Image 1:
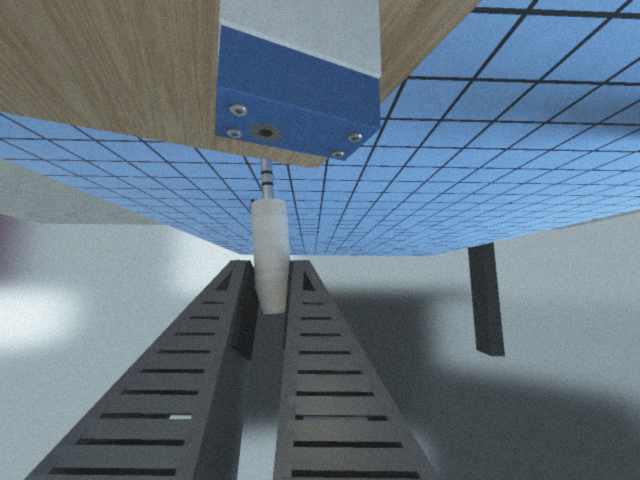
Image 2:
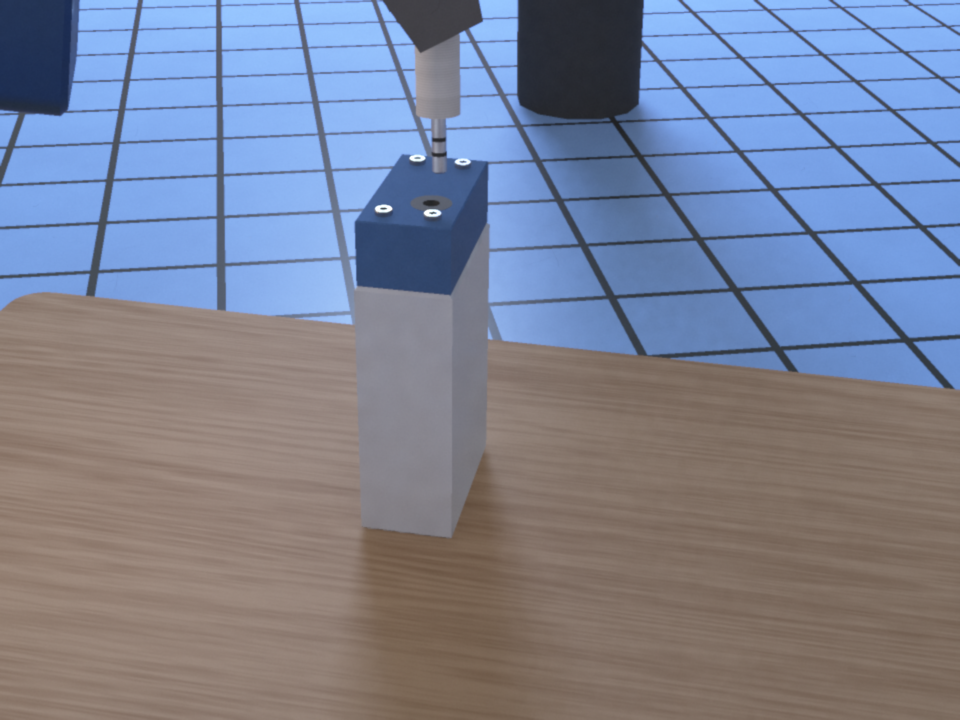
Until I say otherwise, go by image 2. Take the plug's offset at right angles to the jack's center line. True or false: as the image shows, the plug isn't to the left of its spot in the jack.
True
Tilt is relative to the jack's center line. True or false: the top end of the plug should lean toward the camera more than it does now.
True
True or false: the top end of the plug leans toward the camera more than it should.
False
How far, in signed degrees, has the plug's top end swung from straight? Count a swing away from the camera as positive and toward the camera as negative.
+5°
